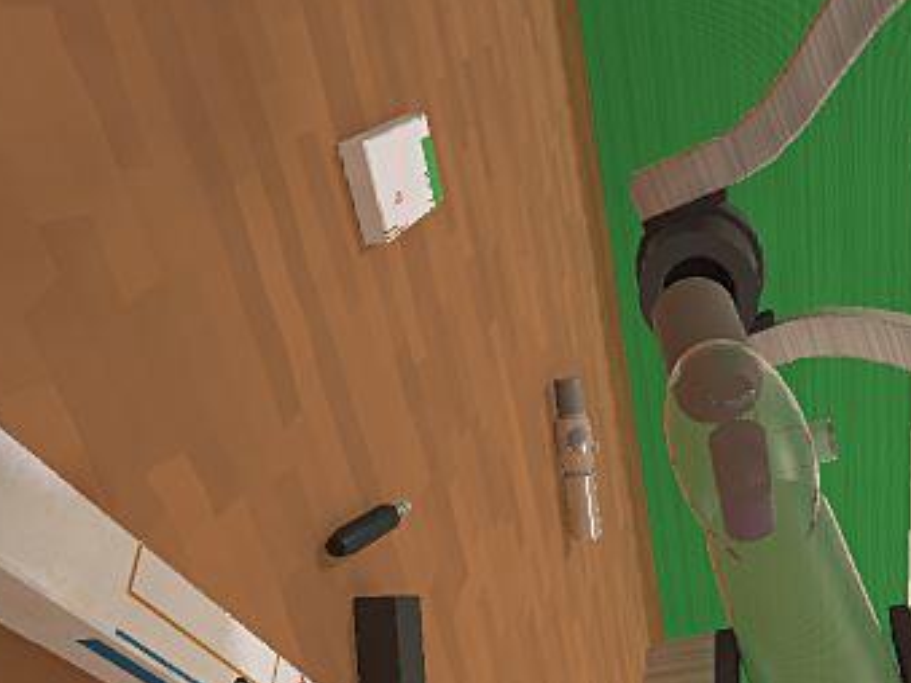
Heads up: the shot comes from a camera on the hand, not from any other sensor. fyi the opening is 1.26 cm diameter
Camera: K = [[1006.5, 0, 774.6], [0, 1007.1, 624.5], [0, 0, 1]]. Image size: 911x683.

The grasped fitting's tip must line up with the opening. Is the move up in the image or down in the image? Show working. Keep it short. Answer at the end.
Leading end at (692, 313), opening at (698, 295)
Gap along the axis ≈ 29.0 mm
Pushed straight in, it lands at (696, 263)
Its miss has a component of 32.5 px up in the image
Scale that way ≈ 6.05 px/mm
Offset = 32.5 / 6.05 = 5.4 mm
Final answer: Down

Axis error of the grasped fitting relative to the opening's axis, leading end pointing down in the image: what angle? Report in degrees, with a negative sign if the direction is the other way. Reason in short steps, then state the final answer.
Leading end at (692, 313)
50 mm back along its center line: (780, 561)
If it were straight, that would be at (681, 455)
The difference has a component of 121.7 px down in the image
At about 8.3 px/mm, that's 121.7 / 8.3 = 14.7 mm
Its rear end leans asin(14.7 / 50) = 17° that way, so its leading end points up in the image
Final answer: -17

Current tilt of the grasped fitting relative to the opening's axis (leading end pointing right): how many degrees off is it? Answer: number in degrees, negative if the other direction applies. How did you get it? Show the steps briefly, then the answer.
Leading end at (692, 313)
50 mm back along its center line: (780, 561)
If it were straight, that would be at (681, 455)
The difference has a component of 96.3 px right
At about 9.25 px/mm, that's 96.3 / 9.25 = 10.4 mm
Its rear end leans asin(10.4 / 50) = 12° that way, so its leading end points left
Final answer: -12

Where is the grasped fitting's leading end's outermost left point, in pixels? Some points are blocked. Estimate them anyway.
(653, 318)

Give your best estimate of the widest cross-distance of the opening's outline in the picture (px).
75

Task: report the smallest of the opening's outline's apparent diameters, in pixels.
72

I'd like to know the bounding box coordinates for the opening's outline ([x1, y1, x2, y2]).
[662, 257, 735, 332]
